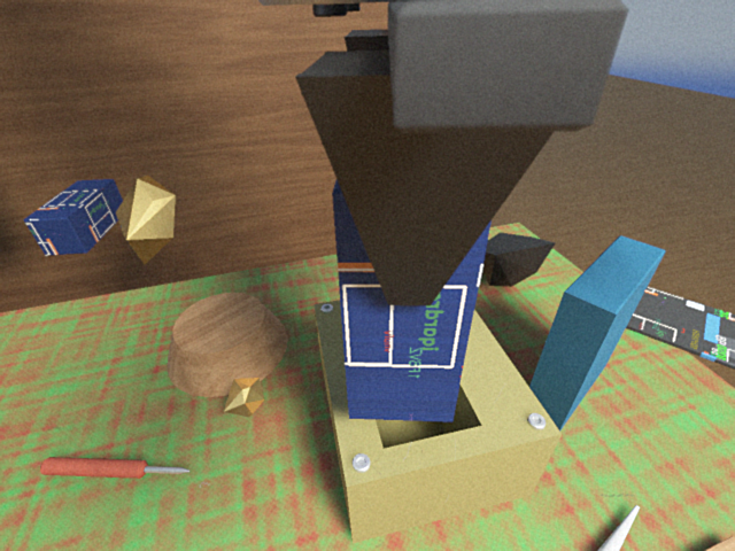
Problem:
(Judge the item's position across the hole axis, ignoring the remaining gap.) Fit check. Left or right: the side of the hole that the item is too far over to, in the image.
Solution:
Left
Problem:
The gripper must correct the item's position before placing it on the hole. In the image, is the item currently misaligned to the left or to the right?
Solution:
To the left
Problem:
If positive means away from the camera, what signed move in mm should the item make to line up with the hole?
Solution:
+2.1 mm
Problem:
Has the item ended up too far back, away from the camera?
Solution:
No
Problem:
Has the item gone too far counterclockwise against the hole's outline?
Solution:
No
